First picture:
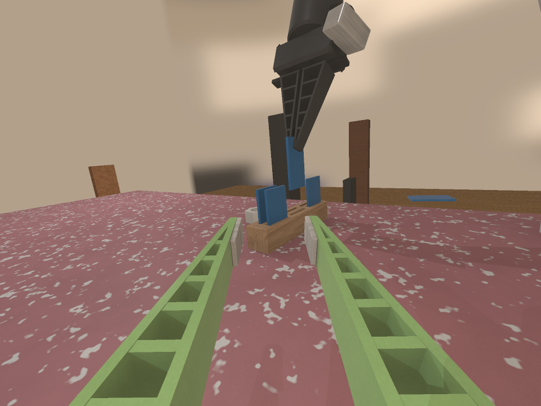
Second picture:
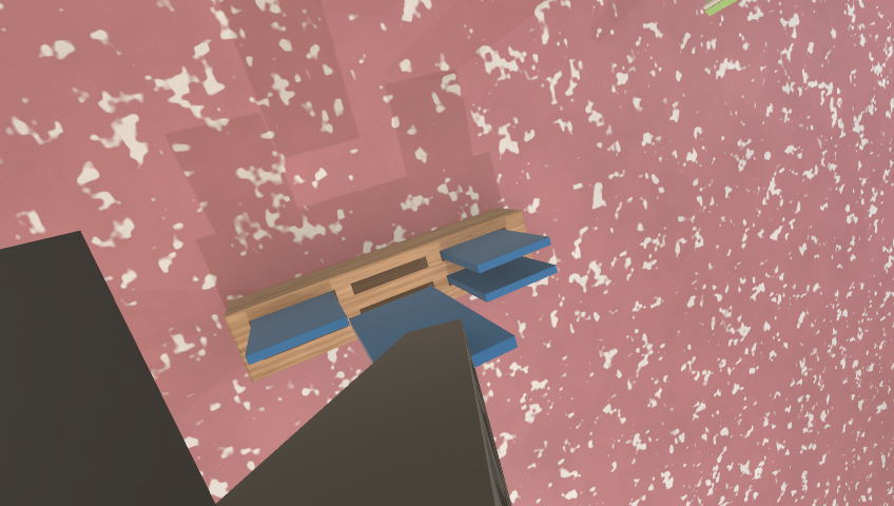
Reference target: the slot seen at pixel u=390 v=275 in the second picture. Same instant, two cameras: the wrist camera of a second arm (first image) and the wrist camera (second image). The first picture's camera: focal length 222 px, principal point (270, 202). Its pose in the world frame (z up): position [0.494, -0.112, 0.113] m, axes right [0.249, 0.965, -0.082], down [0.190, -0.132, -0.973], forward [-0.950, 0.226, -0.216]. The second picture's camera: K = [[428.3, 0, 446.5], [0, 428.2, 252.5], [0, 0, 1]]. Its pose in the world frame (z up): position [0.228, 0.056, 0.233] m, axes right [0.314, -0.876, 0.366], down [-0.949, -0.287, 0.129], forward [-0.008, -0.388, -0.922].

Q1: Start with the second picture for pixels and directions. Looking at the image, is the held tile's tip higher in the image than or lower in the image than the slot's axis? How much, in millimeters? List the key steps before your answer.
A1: Tip at (392, 305), slot at (390, 275)
Gap along the axis ≈ 31.9 mm
Pushed straight in, it lands at (376, 289)
Its miss has a component of 13.6 px down in the image
Scale that way ≈ 1.99 px/mm
Offset = 13.6 / 1.99 = 6.8 mm
So: 6.8 mm lower

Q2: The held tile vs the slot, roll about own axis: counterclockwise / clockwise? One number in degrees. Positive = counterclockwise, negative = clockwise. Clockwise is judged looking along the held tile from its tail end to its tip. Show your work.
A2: Across its tip, its midline runs from (350, 322) to (432, 289)
Matched to the slot, that would run from (350, 322) to (432, 289)
So it's rolled about 0°
So: 0

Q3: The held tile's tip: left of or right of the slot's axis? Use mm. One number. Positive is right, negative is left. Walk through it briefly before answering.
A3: Tip at (392, 305), slot at (390, 275)
Gap along the axis ≈ 31.9 mm
Pushed straight in, it lands at (376, 289)
Its miss has a component of 14.5 px left
Scale that way ≈ 2.01 px/mm
Offset = 14.5 / 2.01 = 7.2 mm
So: -7.2
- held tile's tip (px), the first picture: (297, 188)
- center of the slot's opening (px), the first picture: (297, 211)
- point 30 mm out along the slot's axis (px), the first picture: (296, 190)
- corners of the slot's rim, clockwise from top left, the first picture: (288, 214), (303, 208), (306, 208), (291, 215)
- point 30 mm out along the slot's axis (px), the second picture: (407, 287)
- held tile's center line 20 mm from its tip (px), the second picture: (406, 318)
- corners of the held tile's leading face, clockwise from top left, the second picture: (348, 318), (431, 285), (434, 293), (351, 326)
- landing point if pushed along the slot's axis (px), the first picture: (298, 209)

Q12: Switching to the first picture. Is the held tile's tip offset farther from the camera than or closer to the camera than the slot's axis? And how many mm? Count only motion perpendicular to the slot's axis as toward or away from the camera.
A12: 9.9 mm farther

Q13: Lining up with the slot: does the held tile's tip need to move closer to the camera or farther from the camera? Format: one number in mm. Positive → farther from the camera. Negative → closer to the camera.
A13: -9.9
